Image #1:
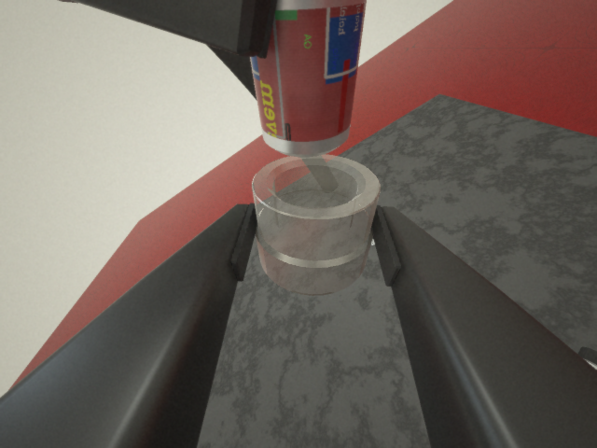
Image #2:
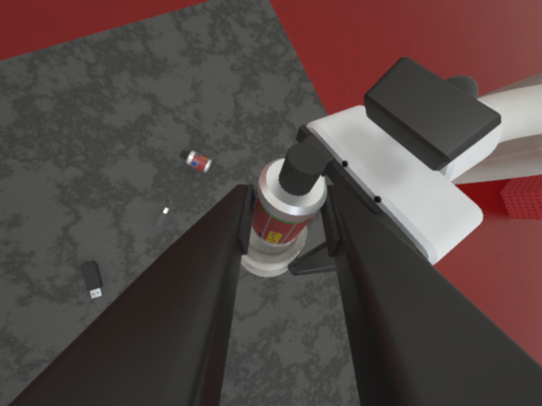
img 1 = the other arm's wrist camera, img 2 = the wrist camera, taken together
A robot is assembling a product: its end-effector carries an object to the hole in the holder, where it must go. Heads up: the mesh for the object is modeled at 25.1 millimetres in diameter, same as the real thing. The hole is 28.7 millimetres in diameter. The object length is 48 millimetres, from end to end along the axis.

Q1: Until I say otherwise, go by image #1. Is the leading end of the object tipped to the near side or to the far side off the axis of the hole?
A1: Far side
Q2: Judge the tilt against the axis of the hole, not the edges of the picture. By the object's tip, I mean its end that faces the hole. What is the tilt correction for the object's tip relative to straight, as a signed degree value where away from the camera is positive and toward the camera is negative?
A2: -7°
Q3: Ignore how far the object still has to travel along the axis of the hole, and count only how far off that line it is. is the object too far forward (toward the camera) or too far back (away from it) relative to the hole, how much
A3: too far back, 1.1 mm
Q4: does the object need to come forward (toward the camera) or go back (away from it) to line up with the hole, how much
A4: forward, 1.1 mm
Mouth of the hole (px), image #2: (270, 226)
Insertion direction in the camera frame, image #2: [-0.07, 0.46, 0.88]
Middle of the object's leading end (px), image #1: (305, 138)
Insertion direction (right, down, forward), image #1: [0.01, 0.76, 0.64]
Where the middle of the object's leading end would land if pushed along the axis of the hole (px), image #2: (272, 232)
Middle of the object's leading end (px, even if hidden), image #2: (274, 223)
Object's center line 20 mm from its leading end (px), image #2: (284, 203)
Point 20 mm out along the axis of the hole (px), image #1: (317, 114)
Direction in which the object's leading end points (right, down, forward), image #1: [0.04, 0.68, 0.73]
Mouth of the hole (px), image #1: (315, 178)
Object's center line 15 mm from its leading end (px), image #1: (304, 81)
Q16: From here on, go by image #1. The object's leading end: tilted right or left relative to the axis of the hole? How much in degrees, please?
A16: 1° right
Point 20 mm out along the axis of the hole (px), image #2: (273, 211)
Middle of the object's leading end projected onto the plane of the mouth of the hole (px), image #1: (305, 177)
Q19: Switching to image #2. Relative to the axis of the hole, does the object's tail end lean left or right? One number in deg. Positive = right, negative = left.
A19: +6
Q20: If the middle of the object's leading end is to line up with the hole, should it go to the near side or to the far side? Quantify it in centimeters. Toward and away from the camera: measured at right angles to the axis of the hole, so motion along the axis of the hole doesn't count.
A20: 0.32 cm to the far side
